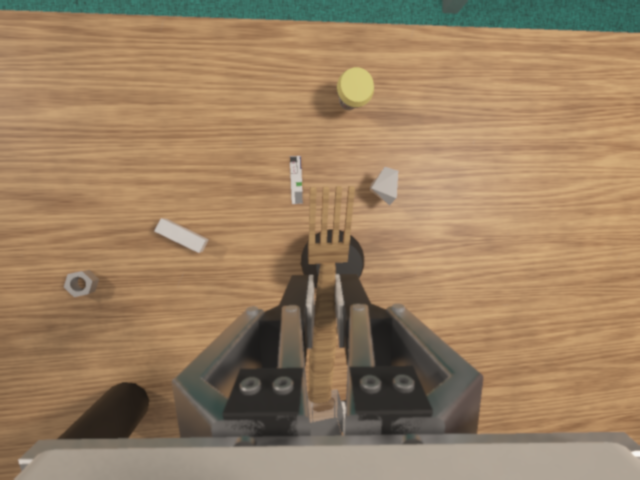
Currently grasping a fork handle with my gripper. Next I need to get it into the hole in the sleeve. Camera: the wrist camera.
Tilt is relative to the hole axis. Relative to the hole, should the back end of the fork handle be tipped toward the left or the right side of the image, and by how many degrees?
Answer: Toward the left side, 3.0 degrees
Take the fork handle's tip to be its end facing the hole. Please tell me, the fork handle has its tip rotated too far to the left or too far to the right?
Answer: Too far to the left.
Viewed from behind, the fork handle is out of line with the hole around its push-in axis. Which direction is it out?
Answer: Clockwise
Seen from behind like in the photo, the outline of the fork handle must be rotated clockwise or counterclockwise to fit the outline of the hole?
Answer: counterclockwise
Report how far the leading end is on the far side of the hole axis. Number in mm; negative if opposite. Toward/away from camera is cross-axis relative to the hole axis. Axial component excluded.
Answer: -1.0
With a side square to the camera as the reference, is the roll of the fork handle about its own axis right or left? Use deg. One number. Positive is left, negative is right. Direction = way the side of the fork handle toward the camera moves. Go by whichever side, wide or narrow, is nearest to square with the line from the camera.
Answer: -11.1
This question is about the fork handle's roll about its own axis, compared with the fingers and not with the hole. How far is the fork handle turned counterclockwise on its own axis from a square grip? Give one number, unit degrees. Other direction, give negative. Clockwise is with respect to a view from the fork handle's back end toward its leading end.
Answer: 7.7
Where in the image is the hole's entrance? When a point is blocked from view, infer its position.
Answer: [323, 403]
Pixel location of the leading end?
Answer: [319, 399]
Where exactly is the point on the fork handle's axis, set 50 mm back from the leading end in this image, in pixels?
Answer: [322, 350]
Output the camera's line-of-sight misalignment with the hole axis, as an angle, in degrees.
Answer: 29.9°
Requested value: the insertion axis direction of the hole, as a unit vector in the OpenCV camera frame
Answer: [0.02, 0.83, 0.56]
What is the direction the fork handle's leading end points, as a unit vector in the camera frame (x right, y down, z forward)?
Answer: [-0.03, 0.83, 0.55]
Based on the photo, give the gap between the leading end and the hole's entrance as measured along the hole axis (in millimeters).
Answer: 7.2 mm
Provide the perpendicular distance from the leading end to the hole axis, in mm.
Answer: 2.9 mm
